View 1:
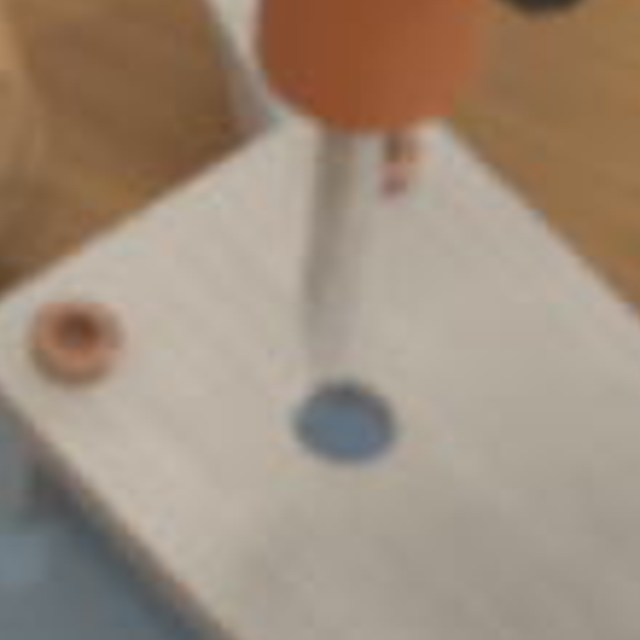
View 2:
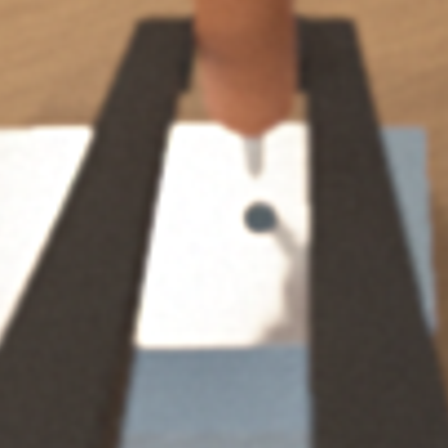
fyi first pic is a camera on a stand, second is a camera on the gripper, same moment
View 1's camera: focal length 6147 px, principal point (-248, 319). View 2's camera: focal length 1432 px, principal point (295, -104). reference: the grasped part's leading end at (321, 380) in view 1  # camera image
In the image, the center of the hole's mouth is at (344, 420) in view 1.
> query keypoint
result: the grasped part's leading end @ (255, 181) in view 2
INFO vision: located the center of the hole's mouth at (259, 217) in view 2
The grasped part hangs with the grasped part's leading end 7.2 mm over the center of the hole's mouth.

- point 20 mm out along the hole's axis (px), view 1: (383, 230)
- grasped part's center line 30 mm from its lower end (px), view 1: (362, 59)
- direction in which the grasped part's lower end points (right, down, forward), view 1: [0.00, 0.61, 0.79]
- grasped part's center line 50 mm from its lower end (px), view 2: (246, 32)
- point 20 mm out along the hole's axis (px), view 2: (248, 167)
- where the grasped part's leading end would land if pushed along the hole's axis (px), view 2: (258, 198)
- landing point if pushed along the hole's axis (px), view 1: (308, 447)

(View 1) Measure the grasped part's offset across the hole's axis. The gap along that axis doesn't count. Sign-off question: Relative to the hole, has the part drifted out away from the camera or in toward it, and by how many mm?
In toward the camera, 2 mm

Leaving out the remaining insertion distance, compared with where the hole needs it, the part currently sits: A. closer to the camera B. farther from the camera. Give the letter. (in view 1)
A

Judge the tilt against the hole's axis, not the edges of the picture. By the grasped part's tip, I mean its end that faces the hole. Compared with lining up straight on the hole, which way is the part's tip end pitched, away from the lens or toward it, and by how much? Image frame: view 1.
Toward the lens, 2°

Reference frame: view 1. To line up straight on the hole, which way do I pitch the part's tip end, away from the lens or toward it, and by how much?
Away from the lens, 2°

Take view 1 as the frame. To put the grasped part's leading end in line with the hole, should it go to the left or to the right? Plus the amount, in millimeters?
right, 2 mm

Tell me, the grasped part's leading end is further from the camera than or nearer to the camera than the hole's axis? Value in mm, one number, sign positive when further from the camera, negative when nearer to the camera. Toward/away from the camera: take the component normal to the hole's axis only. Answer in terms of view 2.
3

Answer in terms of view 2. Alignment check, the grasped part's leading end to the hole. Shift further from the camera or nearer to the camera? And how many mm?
nearer, 3 mm
